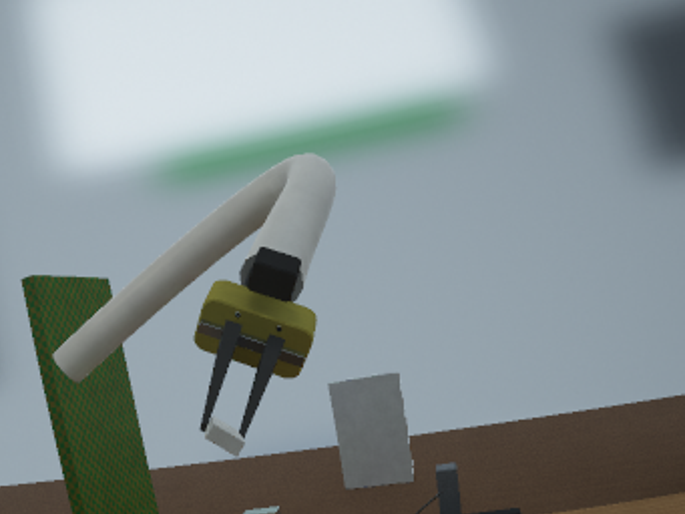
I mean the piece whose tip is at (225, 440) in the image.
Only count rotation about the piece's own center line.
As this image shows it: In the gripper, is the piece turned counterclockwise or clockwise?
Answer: clockwise
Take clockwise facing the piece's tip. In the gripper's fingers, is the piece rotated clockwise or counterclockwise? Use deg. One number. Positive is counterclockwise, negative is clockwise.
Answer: -12
